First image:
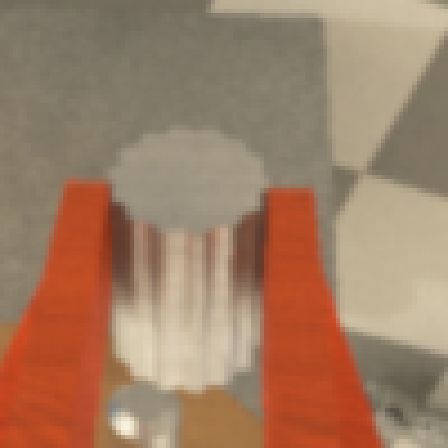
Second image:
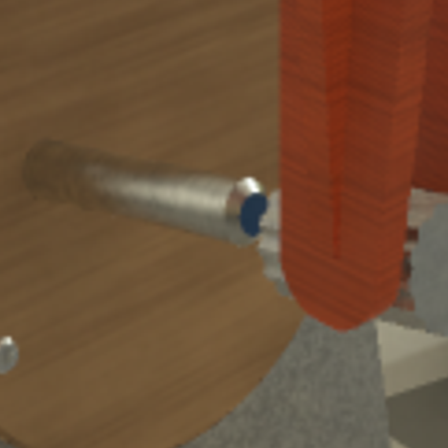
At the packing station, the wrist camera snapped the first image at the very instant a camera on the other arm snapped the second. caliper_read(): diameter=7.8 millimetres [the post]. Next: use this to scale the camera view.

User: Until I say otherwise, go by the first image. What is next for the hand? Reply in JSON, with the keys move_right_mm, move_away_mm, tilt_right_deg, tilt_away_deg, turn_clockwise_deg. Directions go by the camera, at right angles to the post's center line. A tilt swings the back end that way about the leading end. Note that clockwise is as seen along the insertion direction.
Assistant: {"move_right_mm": -4.1, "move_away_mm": 1.3, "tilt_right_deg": 0, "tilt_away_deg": 0, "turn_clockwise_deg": 0}
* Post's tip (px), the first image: [144, 401]
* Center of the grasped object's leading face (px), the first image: [186, 337]
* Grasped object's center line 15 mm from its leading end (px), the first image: [188, 224]
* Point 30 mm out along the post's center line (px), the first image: [142, 183]
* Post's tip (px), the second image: [254, 214]
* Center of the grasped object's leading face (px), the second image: [302, 233]
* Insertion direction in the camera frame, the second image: [-0.67, 0.00, 0.74]
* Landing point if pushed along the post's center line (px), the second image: [229, 216]
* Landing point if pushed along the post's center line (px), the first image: [184, 411]
